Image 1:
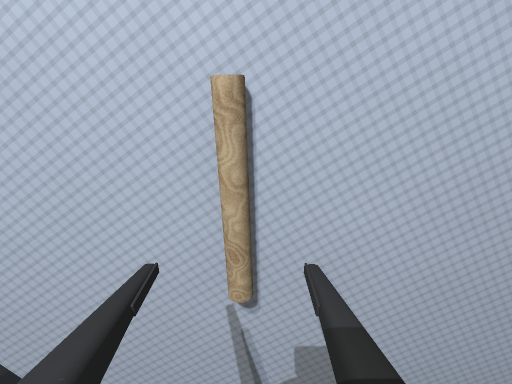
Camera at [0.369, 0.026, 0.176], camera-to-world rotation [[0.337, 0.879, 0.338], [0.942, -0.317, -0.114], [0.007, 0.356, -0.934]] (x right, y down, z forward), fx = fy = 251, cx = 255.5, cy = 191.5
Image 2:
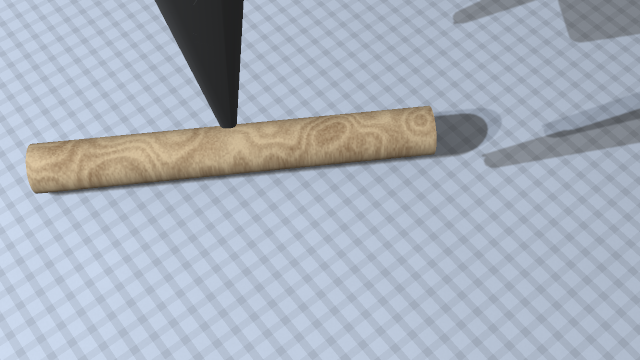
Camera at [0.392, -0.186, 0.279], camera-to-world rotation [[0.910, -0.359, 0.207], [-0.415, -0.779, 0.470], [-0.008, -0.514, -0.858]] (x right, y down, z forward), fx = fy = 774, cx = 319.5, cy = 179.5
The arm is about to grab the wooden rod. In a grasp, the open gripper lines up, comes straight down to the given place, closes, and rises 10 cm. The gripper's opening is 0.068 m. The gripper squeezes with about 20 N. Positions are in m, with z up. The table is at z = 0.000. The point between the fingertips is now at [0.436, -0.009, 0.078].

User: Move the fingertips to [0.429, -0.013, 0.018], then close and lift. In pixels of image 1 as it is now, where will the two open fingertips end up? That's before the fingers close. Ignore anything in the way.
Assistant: [180, 205] and [279, 206]

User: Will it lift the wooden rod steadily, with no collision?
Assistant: No

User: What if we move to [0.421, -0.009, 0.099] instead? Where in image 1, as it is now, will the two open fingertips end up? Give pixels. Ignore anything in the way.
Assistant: [120, 273] and [303, 273]

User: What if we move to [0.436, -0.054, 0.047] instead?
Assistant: [109, 255] and [222, 256]
